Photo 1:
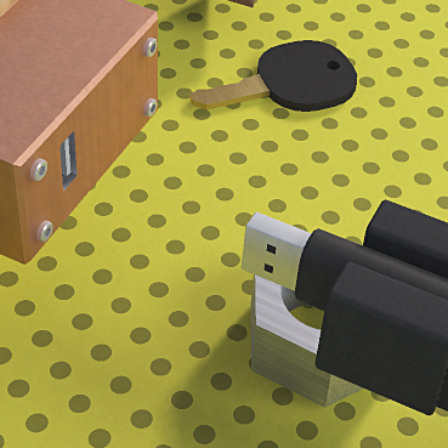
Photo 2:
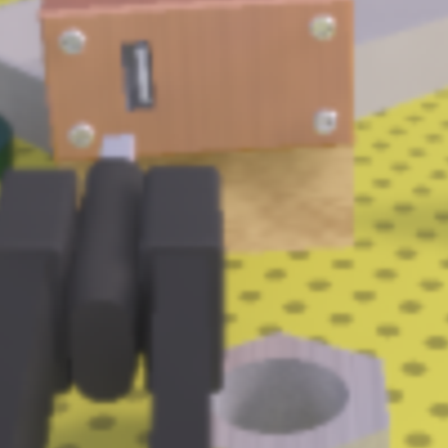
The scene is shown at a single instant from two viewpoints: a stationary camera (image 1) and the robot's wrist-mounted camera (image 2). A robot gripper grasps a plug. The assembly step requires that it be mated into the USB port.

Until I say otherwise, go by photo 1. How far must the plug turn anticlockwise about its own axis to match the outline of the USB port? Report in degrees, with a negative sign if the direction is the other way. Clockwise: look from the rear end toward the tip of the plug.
3
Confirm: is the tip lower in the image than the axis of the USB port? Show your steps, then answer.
Tip at (247, 240), USB port at (68, 161)
Gap along the axis ≈ 40.8 mm
Pushed straight in, it lands at (64, 166)
Its miss has a component of 6.7 px toward the bottom of the picture
Scale that way ≈ 5.01 px/mm
Offset = 6.7 / 5.01 = 1.3 mm
So: Yes
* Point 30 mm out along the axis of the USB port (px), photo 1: (201, 214)
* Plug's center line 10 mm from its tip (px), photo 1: (295, 259)
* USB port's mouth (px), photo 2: (137, 76)
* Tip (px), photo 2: (119, 173)
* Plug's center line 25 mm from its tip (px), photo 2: (111, 251)
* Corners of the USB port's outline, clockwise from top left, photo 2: (119, 42), (150, 40), (155, 109), (125, 111)
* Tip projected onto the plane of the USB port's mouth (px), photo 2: (129, 78)
